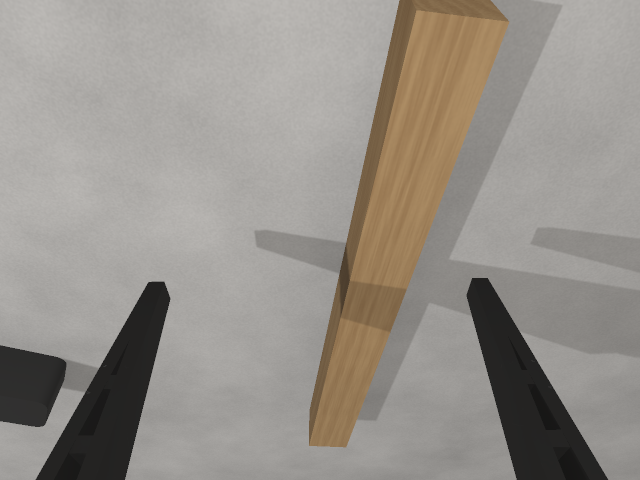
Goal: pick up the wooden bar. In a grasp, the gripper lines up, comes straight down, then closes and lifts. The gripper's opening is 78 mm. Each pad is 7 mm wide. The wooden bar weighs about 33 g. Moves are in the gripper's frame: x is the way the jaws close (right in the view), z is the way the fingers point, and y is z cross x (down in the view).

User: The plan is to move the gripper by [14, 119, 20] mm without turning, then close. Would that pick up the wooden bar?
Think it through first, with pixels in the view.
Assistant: Open fingertips: [265, 421] and [432, 419]
Their height above the table: 7 mm
Way in: clear.
The fingers overlap it by 9 mm from their tips.
Width at the pads: 17 mm
Once gripped, the pads press on it head-on.
Weight: about 33 g
Center of mass: [363, 305], 89 mm horizontally from the middle of where it's gripped
The pads can hold that.
Answer: Yes

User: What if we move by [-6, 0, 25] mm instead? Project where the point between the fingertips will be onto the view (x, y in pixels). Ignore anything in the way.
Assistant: [296, 224]

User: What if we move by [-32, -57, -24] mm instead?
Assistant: [80, 153]

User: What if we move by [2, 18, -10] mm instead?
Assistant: [327, 362]

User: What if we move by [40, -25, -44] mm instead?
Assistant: [577, 399]

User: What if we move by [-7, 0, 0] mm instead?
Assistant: [292, 288]

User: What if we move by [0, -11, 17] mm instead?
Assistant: [317, 215]

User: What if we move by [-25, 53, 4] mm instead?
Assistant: [246, 381]
